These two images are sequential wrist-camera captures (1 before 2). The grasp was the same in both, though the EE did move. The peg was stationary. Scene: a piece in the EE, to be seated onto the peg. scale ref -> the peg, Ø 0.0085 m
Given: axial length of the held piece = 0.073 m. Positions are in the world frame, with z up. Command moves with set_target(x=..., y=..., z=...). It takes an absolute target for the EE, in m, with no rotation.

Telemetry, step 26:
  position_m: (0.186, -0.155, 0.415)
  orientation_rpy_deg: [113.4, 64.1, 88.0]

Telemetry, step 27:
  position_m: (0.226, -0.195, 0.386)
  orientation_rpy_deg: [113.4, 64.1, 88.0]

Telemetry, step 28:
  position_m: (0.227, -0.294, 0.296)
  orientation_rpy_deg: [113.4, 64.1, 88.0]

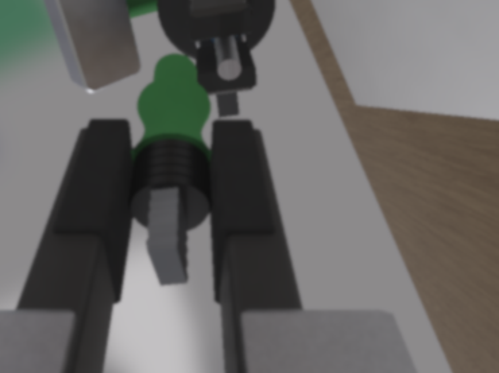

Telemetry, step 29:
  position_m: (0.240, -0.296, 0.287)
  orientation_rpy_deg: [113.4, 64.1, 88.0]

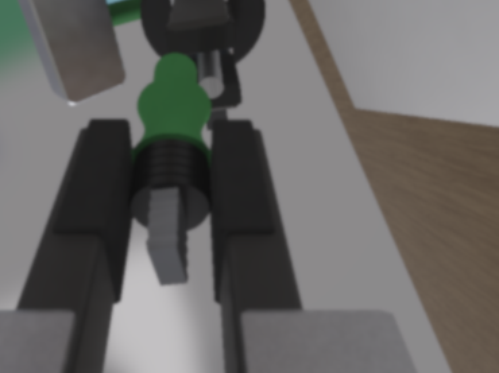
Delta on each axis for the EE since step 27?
(0.014, -0.101, -0.099)
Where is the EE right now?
(0.240, -0.296, 0.287)
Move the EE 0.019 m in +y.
set_target(x=0.240, y=-0.277, z=0.287)
